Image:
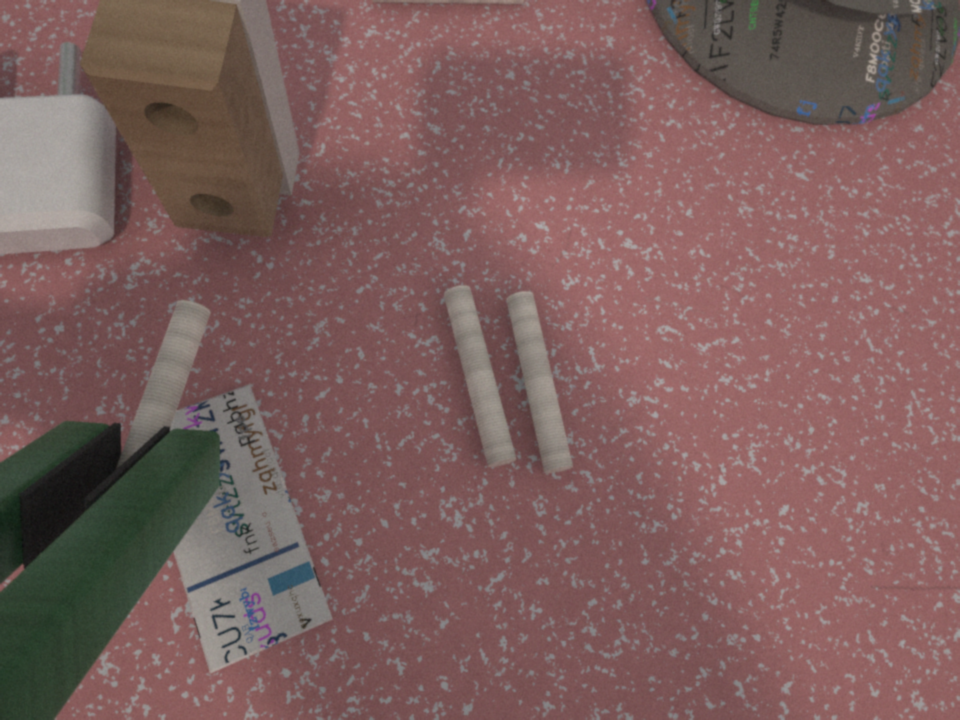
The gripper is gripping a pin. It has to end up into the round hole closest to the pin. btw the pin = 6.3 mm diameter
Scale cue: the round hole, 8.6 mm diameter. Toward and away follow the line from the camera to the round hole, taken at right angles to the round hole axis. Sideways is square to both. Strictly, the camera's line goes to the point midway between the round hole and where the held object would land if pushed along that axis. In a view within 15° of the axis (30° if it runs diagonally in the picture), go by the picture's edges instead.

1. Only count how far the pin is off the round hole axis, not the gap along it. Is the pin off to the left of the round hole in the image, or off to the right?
It's off to the right.
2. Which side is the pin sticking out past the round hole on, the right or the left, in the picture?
right
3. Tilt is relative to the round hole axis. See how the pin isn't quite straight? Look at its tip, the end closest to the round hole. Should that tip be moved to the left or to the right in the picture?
Left
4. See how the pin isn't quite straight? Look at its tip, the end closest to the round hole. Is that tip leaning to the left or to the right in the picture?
Right
